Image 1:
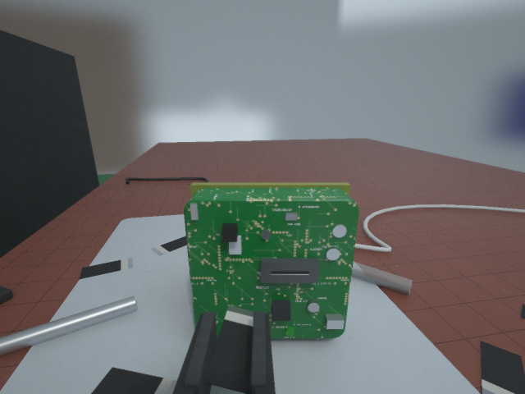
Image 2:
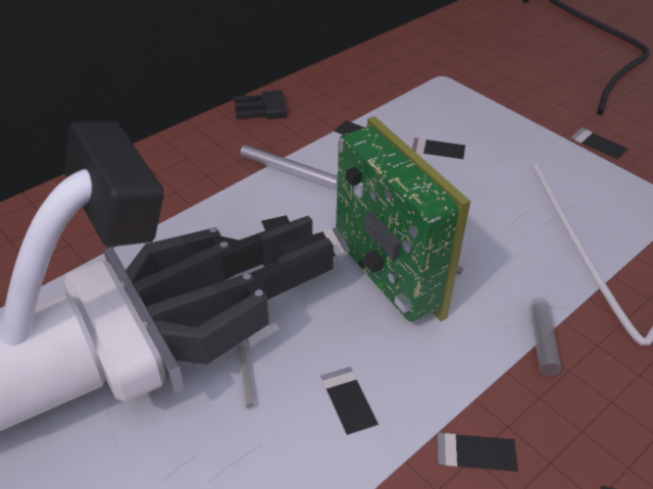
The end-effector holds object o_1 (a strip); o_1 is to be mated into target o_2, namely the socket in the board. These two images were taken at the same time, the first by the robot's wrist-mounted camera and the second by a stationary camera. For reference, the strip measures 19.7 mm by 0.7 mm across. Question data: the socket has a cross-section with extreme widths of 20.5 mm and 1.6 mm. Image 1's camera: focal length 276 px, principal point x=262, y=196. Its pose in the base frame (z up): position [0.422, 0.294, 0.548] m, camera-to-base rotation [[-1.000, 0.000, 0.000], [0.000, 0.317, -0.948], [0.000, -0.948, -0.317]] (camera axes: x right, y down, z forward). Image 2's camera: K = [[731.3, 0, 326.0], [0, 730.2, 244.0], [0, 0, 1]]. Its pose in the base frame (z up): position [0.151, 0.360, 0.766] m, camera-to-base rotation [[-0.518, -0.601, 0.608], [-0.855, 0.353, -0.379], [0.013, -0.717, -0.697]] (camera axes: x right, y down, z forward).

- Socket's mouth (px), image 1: x=289, y=273
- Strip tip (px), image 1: x=246, y=310
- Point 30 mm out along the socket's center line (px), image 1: x=296, y=312
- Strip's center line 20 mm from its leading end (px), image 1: x=239, y=340
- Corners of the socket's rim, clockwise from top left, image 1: x=271, y=271, x=308, y=271, x=308, y=274, x=271, y=274
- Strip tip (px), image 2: x=343, y=238
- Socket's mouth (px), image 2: x=378, y=236
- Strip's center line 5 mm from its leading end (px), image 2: x=336, y=241
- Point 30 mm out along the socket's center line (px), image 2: x=336, y=254
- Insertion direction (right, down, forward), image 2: [0.86, -0.35, 0.38]
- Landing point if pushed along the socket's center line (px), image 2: x=356, y=233
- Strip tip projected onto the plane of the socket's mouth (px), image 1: x=247, y=298
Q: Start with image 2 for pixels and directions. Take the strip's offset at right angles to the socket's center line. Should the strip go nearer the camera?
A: Yes
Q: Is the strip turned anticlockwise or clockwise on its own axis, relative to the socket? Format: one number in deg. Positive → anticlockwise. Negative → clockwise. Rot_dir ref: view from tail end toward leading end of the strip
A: -12
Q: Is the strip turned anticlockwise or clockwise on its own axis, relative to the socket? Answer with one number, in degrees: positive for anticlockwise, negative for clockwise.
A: -12
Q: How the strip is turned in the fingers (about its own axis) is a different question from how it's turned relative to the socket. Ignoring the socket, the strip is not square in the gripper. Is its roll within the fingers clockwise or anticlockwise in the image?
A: Clockwise
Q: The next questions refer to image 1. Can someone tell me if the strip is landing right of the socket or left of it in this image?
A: It's landing left of it.
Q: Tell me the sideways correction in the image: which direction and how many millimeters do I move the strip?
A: Right, 24 mm
